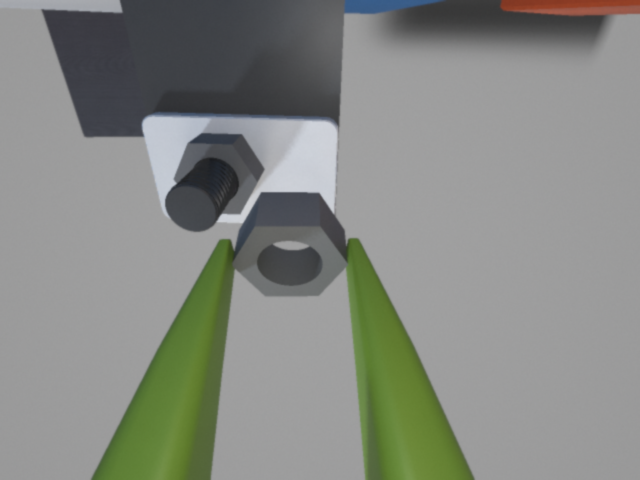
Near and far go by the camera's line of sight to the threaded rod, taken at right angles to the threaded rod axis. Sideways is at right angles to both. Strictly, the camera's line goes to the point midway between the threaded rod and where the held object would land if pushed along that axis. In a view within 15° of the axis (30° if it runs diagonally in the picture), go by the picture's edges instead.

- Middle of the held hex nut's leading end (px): (292, 229)
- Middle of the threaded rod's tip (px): (190, 209)
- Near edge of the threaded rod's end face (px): (199, 190)
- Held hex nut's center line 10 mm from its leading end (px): (290, 249)
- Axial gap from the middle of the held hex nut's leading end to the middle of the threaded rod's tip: 5 mm
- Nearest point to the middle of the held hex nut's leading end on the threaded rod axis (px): (185, 216)
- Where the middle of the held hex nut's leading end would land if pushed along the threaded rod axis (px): (293, 222)
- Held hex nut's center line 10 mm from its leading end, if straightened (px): (288, 244)

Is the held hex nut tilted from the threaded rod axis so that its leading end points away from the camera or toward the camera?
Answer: Toward

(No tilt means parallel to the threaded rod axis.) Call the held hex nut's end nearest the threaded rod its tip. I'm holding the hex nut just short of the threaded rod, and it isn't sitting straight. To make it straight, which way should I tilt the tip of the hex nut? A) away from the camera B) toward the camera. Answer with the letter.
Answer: A

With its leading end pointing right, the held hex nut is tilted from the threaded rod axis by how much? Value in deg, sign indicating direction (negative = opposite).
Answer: -10
